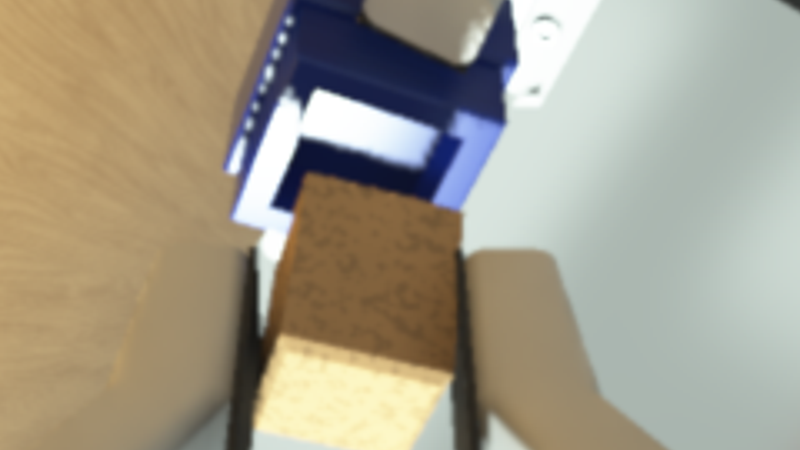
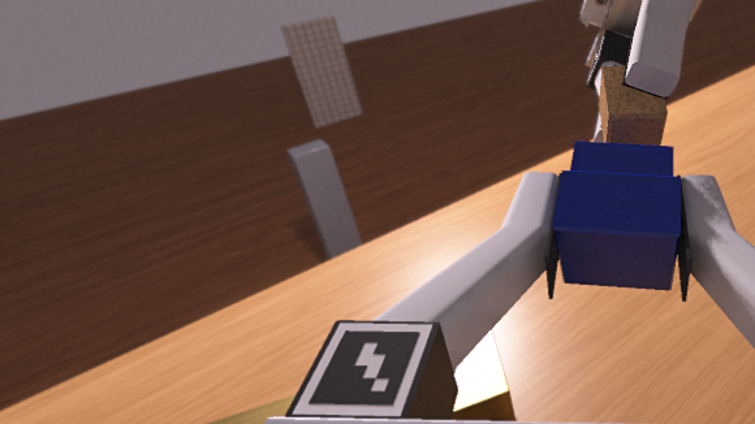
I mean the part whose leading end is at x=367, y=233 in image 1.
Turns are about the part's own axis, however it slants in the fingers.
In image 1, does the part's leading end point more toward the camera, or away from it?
Away

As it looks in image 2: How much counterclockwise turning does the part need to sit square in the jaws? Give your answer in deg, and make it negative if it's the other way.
-14

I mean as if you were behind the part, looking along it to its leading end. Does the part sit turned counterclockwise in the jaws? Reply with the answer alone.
No

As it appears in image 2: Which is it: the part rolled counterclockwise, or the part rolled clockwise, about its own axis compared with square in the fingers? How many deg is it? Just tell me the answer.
14° counterclockwise

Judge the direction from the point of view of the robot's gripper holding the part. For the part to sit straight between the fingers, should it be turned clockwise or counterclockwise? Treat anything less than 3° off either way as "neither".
Counterclockwise

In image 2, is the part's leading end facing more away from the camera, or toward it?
Toward
